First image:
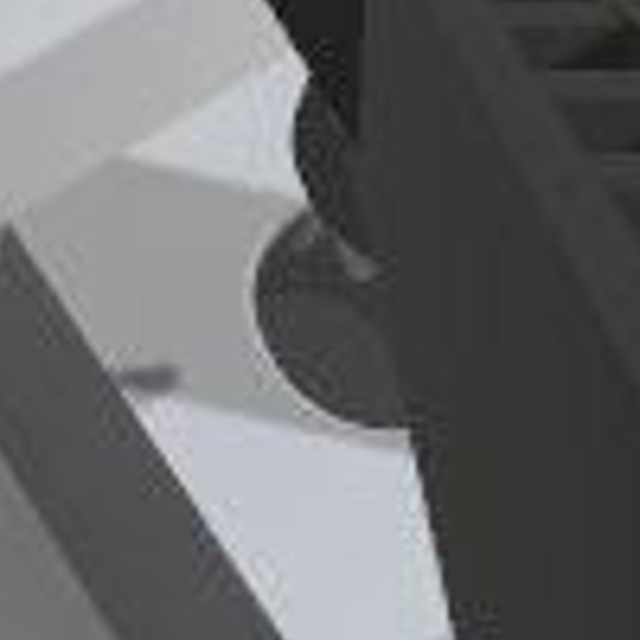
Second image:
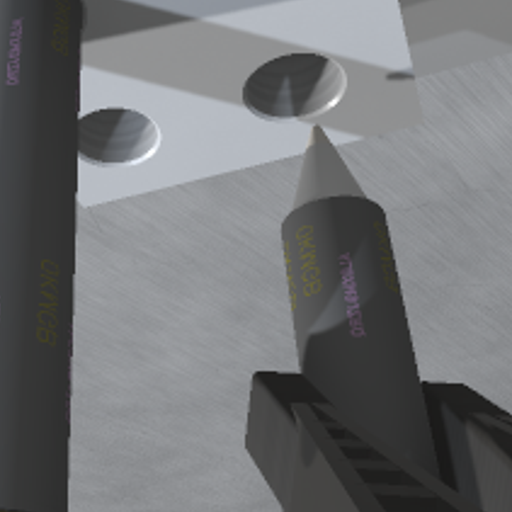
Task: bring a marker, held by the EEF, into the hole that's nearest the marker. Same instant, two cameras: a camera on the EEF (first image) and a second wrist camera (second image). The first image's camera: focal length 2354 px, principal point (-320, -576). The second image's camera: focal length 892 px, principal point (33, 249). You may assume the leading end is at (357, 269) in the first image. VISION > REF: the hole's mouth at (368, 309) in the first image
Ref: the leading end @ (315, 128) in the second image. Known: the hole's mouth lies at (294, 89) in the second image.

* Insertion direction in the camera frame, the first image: [0.00, 0.63, 0.78]
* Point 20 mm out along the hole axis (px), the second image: (306, 174)
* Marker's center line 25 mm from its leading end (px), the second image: (336, 245)
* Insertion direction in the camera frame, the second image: [0.05, -0.84, 0.54]
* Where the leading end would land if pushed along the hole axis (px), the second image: (310, 89)
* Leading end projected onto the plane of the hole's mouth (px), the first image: (330, 311)
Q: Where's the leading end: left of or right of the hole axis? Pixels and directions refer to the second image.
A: Right
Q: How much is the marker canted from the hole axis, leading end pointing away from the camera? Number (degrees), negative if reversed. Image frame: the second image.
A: -1
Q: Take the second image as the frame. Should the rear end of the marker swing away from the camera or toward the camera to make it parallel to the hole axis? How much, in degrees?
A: Toward, 1°
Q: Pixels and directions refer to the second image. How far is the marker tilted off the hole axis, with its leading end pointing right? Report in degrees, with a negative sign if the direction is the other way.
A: -1
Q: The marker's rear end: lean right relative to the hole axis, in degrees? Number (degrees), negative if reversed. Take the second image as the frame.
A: +1
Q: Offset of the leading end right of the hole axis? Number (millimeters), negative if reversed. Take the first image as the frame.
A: -3.0
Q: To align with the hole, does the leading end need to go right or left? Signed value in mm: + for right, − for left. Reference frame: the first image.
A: +3.0
